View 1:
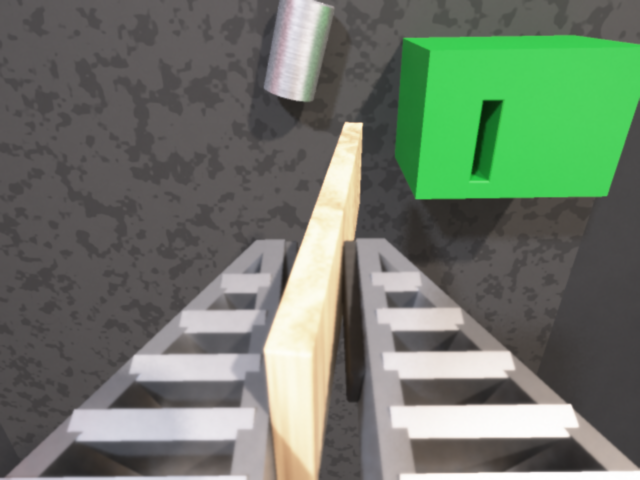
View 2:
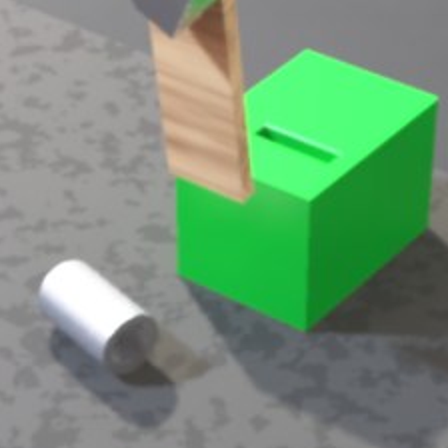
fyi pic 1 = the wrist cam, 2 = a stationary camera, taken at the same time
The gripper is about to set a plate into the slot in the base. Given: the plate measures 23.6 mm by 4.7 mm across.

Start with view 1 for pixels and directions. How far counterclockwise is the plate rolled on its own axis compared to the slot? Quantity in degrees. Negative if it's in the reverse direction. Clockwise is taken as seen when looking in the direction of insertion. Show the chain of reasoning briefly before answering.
Across its tip, its midline runs from (344, 164) to (360, 164)
Matched to the slot, that would run from (344, 164) to (360, 164)
So it's rolled about 0°
Answer: 0

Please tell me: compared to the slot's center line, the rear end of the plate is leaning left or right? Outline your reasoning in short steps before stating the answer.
Tip at (352, 164)
50 mm back along its center line: (332, 253)
If it were straight, that would be at (371, 254)
The difference has a component of 38.4 px left
At about 5.4 px/mm, that's 38.4 / 5.4 = 7.1 mm
Its rear end leans asin(7.1 / 50) = 8° that way, so its tip points right
Answer: left

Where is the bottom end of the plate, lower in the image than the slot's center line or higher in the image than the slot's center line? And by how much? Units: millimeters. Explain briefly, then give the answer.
Tip at (352, 164), slot at (486, 142)
Gap along the axis ≈ 10.7 mm
Pushed straight in, it lands at (350, 152)
Its miss has a component of 9.7 px down in the image
Scale that way ≈ 3.22 px/mm
Offset = 9.7 / 3.22 = 3.0 mm
Answer: lower, 3.0 mm
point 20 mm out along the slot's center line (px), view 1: (511, 164)
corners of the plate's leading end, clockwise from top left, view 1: (345, 122), (362, 122), (359, 202), (343, 201)
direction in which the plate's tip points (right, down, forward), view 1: [0.14, -0.48, 0.87]
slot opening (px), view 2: (296, 143)
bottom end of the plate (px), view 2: (211, 183)
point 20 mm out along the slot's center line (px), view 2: (298, 80)
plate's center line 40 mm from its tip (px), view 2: (196, 57)
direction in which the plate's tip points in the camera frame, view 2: [0.14, 0.70, 0.70]
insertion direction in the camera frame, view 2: [0.05, 0.78, 0.62]
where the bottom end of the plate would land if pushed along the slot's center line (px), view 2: (211, 217)

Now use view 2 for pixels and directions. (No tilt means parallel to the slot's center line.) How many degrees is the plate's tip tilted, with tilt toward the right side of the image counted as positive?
5°

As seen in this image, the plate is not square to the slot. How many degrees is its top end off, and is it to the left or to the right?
5 degrees, to the left
